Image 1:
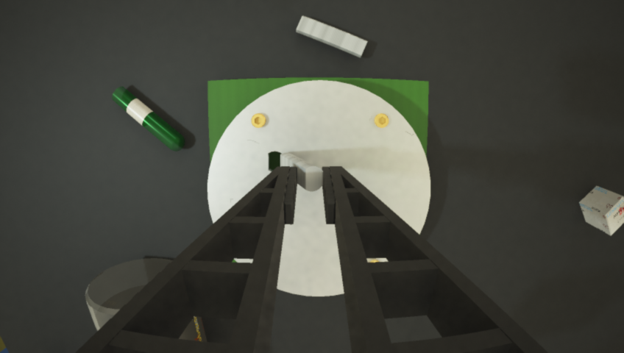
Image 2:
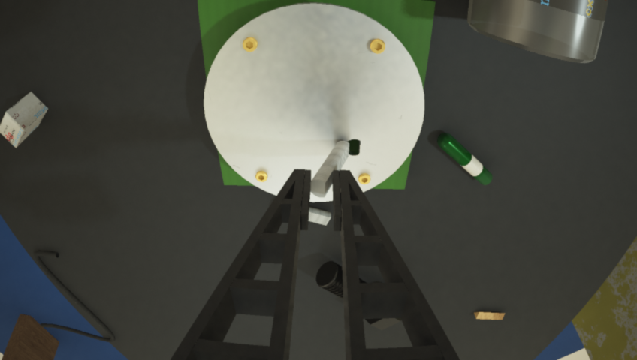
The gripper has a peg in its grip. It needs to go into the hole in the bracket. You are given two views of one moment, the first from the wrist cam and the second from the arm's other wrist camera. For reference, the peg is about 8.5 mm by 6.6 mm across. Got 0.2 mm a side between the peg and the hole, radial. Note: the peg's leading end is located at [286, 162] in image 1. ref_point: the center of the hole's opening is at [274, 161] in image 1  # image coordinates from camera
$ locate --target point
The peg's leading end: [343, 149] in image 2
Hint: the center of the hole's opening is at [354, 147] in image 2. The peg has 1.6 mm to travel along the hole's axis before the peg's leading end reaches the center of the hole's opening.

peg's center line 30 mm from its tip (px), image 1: [310, 177]
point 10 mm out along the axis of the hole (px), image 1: [272, 166]
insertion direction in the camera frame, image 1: [-0.01, -0.21, 0.98]
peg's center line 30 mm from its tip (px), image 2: [320, 186]
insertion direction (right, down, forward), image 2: [0.02, -0.61, 0.79]
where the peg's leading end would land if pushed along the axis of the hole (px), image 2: [343, 147]
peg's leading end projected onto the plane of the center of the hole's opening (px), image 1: [286, 162]

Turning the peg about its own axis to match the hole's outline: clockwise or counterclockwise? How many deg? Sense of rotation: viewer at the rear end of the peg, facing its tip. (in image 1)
0°

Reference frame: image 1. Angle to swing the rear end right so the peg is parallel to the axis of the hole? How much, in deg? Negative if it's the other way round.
-20

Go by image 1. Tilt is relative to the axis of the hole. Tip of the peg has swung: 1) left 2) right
1

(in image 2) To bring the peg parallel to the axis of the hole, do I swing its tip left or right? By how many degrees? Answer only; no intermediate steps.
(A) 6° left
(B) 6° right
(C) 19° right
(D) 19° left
D

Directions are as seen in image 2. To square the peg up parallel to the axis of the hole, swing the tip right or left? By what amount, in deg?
left, 19°
